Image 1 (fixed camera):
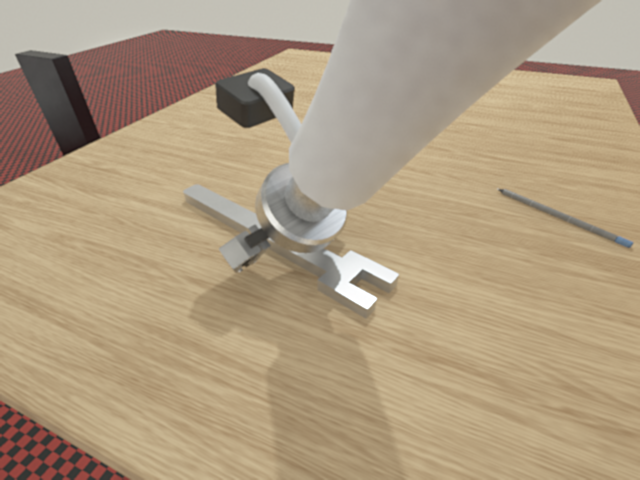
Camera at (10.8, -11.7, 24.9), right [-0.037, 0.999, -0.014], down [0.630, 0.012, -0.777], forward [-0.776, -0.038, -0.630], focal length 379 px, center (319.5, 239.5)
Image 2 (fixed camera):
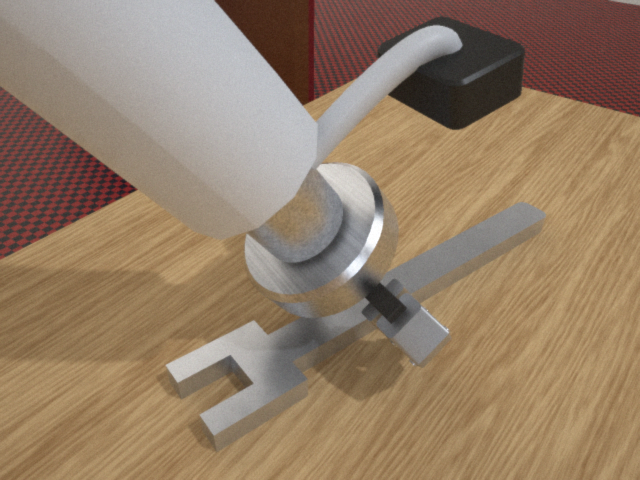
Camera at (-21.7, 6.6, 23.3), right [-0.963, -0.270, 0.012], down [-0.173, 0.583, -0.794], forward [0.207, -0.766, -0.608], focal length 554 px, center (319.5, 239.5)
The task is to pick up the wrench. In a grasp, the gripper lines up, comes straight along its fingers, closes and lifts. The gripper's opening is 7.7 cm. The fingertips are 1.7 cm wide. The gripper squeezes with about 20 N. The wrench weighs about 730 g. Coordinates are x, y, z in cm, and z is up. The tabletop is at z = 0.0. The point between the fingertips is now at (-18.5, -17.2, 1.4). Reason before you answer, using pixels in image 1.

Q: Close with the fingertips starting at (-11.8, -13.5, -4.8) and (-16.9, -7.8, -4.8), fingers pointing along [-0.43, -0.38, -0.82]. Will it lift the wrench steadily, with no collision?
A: Open fingertips: (314, 332) and (370, 293)
Their height above the table: -4.8 cm
Way in: a finger hits the table at (345, 330).
Answer: No
